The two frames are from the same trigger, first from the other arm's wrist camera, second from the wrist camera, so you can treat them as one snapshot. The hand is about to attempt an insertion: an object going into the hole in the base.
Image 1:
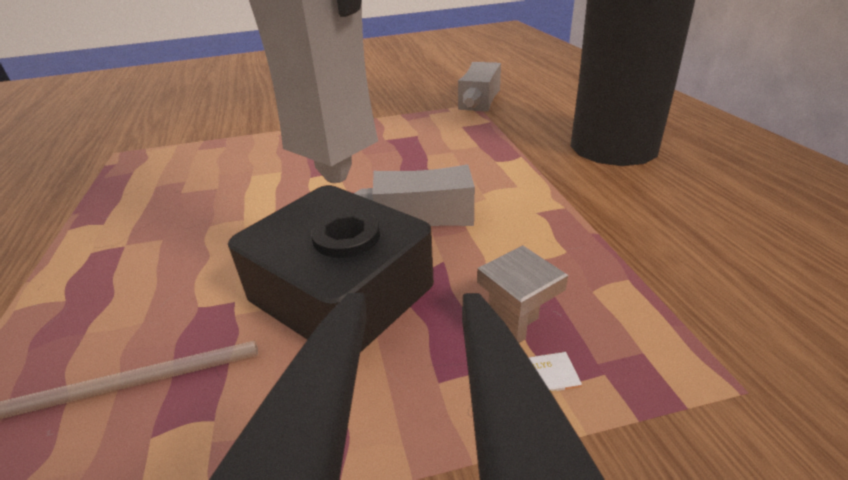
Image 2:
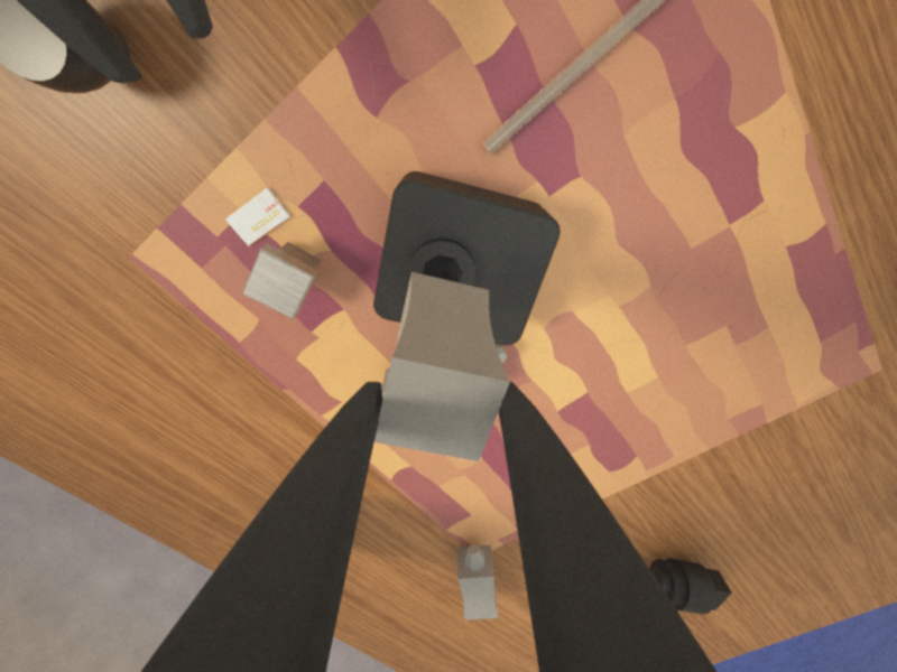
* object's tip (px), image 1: [336, 178]
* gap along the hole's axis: 29 mm
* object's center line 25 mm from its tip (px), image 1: [328, 130]
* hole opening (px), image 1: [344, 227]
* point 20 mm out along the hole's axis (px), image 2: [441, 288]
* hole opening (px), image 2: [442, 274]

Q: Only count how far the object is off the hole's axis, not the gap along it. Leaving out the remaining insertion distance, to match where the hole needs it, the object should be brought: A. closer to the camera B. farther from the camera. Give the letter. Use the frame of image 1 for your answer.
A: A

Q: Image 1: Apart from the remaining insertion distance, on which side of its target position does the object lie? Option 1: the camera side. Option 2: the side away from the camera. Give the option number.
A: 2
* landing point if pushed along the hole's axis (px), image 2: [443, 276]
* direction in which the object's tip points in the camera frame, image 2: [0.00, -0.48, 0.88]
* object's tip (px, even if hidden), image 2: [442, 297]
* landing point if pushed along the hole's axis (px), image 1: [344, 226]
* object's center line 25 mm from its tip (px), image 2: [441, 321]
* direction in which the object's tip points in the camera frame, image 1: [0.04, 0.81, 0.58]

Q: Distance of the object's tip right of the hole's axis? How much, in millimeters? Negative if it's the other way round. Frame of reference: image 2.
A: 1
